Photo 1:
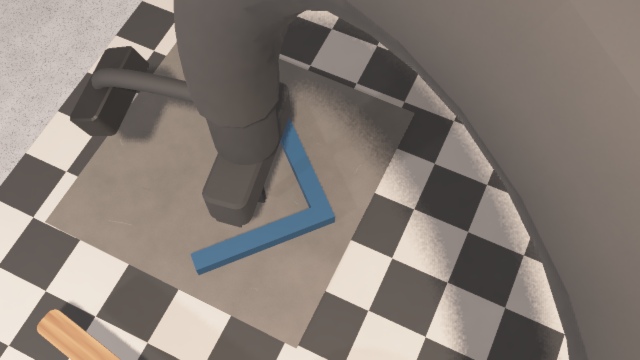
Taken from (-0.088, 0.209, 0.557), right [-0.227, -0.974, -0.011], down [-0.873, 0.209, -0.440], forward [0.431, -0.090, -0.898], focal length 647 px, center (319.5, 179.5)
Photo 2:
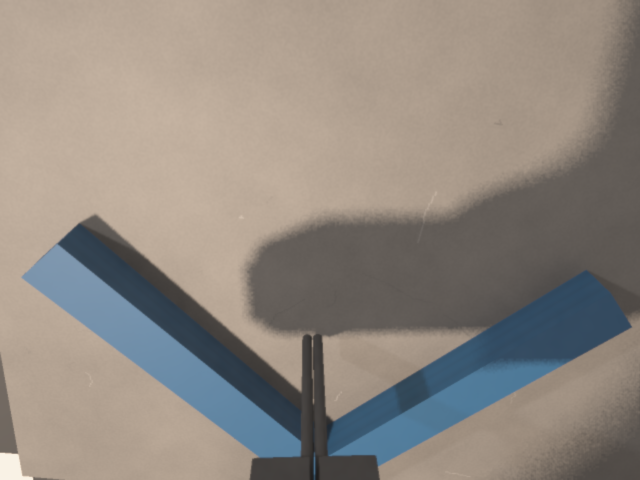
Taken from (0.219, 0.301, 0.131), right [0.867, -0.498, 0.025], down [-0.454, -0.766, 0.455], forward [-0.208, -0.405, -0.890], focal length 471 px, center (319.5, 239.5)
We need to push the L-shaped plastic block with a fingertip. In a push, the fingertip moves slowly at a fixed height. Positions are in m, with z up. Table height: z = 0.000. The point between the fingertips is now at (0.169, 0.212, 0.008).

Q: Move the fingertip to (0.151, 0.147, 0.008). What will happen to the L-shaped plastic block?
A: It slides along with almost no turn.
